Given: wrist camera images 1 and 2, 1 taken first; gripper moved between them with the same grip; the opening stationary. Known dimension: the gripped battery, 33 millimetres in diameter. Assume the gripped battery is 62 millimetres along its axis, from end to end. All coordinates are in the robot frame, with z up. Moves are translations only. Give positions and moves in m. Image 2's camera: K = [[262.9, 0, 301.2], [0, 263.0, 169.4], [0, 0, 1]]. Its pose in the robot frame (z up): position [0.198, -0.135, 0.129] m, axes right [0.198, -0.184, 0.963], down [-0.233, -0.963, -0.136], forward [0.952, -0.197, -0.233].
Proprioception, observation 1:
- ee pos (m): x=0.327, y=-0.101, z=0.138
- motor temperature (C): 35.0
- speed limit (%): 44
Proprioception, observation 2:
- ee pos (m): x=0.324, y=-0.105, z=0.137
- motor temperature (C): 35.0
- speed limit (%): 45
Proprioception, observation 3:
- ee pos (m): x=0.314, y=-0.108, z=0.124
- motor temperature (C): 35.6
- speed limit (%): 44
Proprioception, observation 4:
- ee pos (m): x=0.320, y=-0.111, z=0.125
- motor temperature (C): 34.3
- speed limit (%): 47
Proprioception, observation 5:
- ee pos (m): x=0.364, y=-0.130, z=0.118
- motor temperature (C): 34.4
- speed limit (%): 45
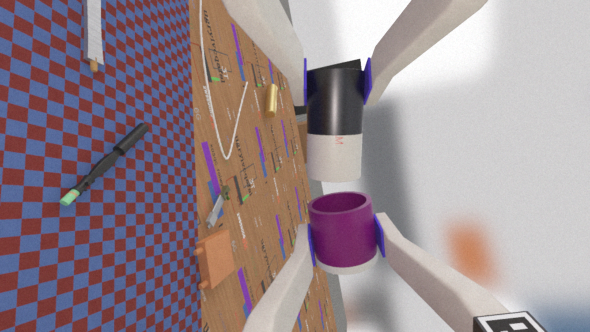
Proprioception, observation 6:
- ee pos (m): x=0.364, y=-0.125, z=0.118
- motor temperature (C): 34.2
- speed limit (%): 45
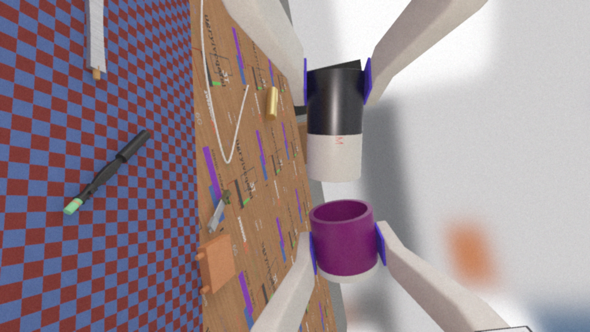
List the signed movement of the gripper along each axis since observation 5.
x=0.000, y=0.005, z=0.000
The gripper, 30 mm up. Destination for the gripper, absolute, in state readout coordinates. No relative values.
x=0.364, y=-0.125, z=0.148
